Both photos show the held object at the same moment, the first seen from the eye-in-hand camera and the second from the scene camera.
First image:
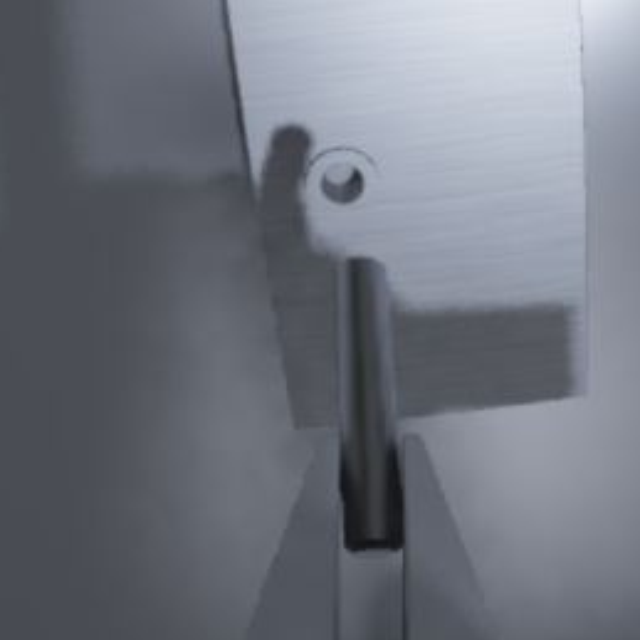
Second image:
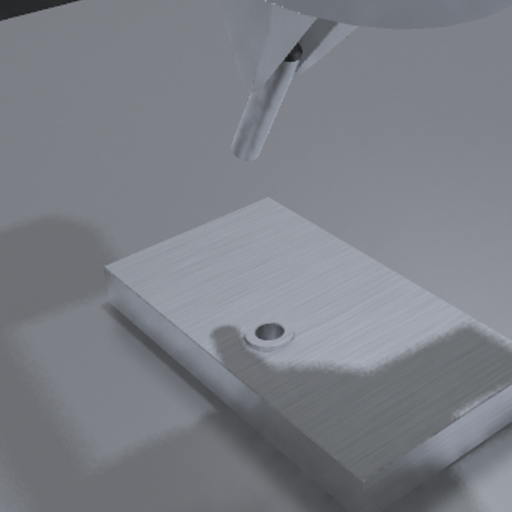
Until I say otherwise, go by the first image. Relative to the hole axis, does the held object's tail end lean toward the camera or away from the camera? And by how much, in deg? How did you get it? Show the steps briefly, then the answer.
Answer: Tip at (359, 264)
30 mm back along its center line: (371, 486)
If it were straight, that would be at (366, 397)
The difference has a component of 116.5 px away from the camera
At about 7.03 px/mm, that's 116.5 / 7.03 = 16.6 mm
Its tail end leans asin(16.6 / 30) = 34° that way, so its tip points toward the camera
Answer: Away, 34 deg
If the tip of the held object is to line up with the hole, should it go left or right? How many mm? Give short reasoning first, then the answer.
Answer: Tip at (359, 264), hole at (342, 184)
Gap along the axis ≈ 47.7 mm
Pushed straight in, it lands at (354, 138)
Its miss has a component of 12.6 px right
Scale that way ≈ 5.61 px/mm
Offset = 12.6 / 5.61 = 2.2 mm
Answer: Left, 2.2 mm
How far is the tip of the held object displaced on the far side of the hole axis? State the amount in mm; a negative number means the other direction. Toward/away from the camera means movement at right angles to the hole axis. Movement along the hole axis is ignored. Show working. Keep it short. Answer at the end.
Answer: The first image: tip at (359, 264), hole at (342, 184)
The second image: tip at (244, 151), hole at (269, 331)
Let g be the gap along the axis, d the offset away from the first image's camera, and s the offset to the right in the first image
s ≈ 2.3 mm
In the first image it looks 10.5 mm out along the axis: 0.39 g + 0.92 d - 0.02 s = 10.5
In the second image it looks 43.3 mm out along the axis: 0.8 g - 0.52 d + 0.3 s = 43.3
Solving: g = 47.6 mm, d = -8.7 mm
Answer: -8.7
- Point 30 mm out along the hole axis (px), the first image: (343, 261)
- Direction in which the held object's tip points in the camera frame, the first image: [-0.05, -0.79, 0.61]
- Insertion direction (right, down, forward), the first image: [-0.03, -0.32, 0.95]
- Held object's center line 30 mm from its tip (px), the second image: (277, 70)
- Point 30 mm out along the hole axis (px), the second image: (261, 232)
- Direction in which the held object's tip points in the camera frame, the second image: [-0.29, 0.43, 0.85]
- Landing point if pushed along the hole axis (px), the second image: (259, 312)
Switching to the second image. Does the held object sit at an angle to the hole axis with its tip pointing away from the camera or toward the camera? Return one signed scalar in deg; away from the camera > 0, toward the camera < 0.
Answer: 30
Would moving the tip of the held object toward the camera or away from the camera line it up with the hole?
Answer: Toward
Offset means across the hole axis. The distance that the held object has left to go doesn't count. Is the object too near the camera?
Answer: No
